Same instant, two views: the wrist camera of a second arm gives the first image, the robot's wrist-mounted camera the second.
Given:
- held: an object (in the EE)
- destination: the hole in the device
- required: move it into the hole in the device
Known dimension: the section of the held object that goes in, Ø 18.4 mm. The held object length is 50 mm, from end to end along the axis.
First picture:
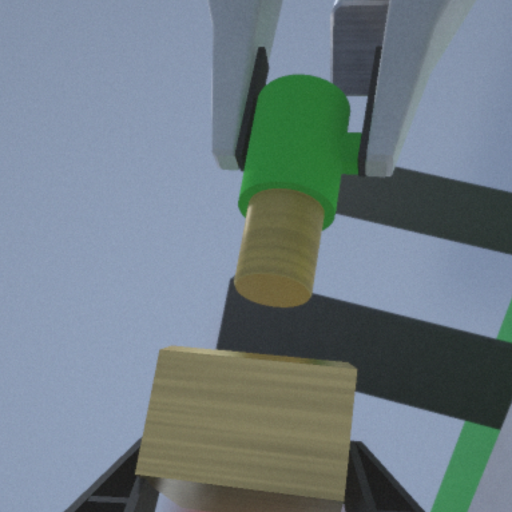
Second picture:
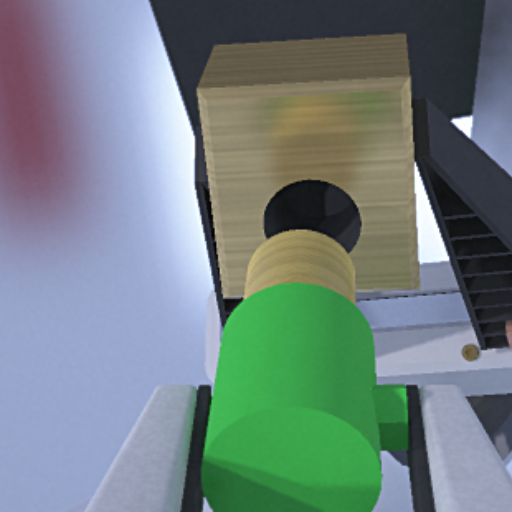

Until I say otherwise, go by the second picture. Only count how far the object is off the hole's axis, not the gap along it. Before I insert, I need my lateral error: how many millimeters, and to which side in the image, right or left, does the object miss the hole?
1.0 mm, left
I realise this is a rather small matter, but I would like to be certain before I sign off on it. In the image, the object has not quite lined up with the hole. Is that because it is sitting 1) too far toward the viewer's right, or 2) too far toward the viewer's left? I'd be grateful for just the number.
2
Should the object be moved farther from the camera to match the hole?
Yes
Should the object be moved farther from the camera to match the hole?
Yes
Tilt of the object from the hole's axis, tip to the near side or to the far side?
near side
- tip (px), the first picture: [272, 291]
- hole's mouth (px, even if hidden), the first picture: [261, 378]
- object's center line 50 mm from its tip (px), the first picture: [303, 109]
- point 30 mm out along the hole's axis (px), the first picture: [279, 257]
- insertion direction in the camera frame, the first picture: [-0.15, 0.95, -0.28]
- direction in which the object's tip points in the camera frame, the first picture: [-0.17, 0.95, -0.25]
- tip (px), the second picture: [301, 274]
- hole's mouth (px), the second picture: [312, 224]
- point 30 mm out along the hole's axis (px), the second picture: [303, 308]
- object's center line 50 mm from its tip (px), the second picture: [291, 479]
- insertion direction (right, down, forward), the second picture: [0.05, -0.38, 0.92]
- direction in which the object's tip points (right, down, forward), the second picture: [0.02, -0.41, 0.91]
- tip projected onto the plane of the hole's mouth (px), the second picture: [307, 215]
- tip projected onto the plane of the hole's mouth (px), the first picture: [259, 380]
